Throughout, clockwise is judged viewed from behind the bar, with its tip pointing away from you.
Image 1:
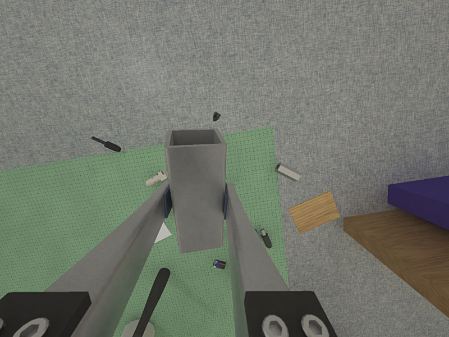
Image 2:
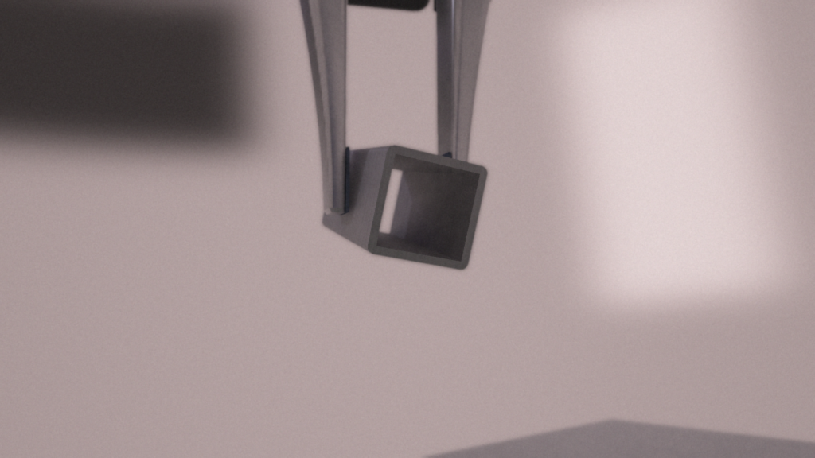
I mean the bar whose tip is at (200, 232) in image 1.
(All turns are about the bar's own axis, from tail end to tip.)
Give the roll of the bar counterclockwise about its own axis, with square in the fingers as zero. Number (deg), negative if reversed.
10
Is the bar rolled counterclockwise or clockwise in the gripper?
counterclockwise
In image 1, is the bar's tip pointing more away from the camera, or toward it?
away
